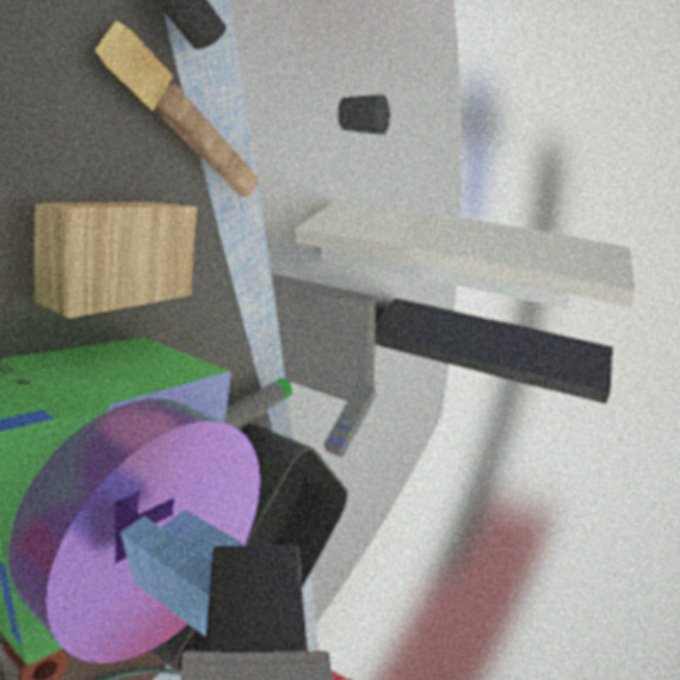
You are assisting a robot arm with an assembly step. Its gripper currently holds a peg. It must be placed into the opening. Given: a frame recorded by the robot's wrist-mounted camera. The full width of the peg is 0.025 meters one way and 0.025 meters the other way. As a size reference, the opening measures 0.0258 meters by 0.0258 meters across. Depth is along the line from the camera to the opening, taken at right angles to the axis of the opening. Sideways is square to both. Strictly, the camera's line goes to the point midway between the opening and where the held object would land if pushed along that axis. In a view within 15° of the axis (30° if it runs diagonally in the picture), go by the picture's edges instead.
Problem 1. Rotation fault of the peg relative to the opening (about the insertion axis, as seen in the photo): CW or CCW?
CCW
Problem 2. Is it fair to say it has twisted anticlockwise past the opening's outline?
Yes
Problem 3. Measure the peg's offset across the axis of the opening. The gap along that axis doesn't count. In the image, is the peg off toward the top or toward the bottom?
Bottom
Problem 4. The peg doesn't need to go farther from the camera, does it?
Yes, it does.
